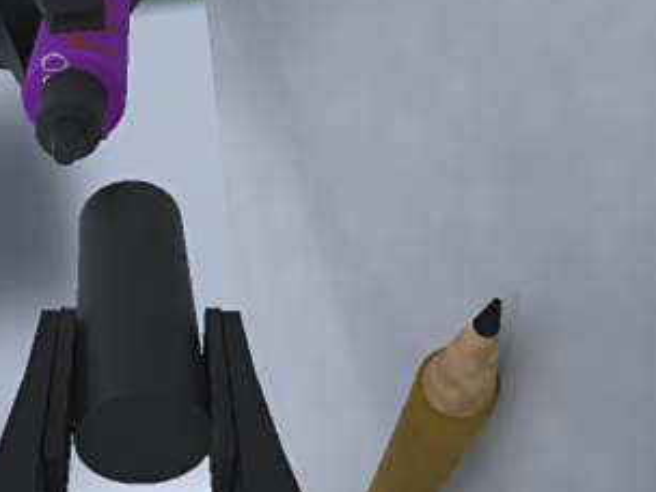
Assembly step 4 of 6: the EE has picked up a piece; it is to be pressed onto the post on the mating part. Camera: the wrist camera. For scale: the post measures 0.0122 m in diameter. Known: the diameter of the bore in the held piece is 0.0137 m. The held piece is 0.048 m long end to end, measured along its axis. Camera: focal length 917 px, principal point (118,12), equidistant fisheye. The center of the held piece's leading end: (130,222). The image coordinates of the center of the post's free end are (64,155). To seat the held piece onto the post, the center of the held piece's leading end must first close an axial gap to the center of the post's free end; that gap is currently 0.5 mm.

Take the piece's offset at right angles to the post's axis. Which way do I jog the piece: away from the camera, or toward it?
toward

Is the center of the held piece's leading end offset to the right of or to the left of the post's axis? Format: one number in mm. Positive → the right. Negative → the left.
11.3

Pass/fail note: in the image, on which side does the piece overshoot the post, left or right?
Right

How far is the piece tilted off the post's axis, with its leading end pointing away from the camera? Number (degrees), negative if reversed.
0
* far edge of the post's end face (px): (64,165)
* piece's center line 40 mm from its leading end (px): (141,395)
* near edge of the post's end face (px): (65,145)
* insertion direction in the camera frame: [0.02, -0.34, 0.94]
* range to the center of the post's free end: 14.4 cm
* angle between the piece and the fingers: 3 deg
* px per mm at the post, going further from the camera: 5.6
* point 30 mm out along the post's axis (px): (47,266)
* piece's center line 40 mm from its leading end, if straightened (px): (126,392)
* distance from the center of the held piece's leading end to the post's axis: 15.9 mm
